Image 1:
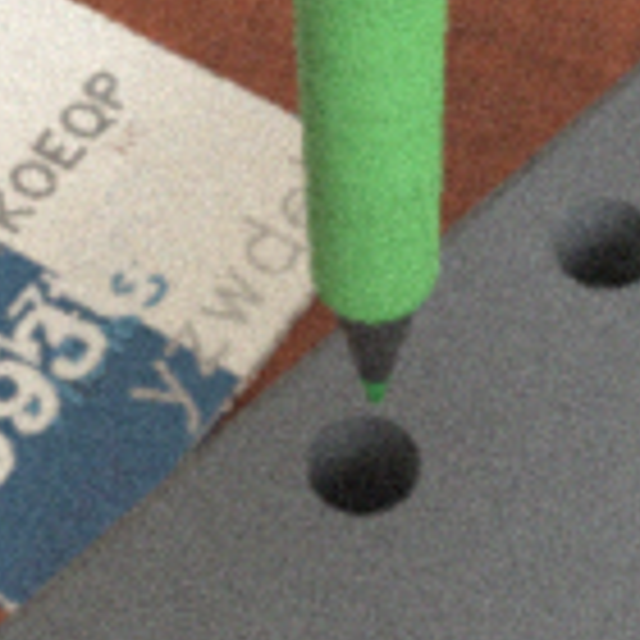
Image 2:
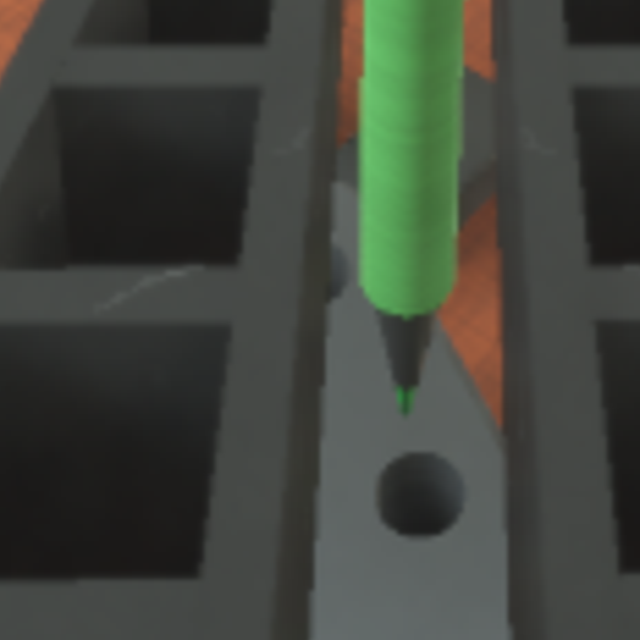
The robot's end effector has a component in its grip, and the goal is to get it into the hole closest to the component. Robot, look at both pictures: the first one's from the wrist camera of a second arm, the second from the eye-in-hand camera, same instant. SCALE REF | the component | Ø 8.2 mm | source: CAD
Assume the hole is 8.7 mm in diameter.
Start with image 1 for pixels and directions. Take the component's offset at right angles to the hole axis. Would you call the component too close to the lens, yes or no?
Yes

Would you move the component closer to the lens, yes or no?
No

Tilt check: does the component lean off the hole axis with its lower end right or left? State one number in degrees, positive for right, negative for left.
0
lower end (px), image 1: [375, 400]
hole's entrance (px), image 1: [363, 464]
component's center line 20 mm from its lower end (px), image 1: [373, 246]
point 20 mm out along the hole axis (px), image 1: [361, 328]
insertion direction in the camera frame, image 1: [0.02, 0.50, 0.87]
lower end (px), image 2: [405, 411]
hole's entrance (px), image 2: [420, 494]
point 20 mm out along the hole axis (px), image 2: [423, 348]
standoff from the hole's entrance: 12.2 mm
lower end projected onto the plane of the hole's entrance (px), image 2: [404, 498]
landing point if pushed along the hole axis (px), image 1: [375, 479]
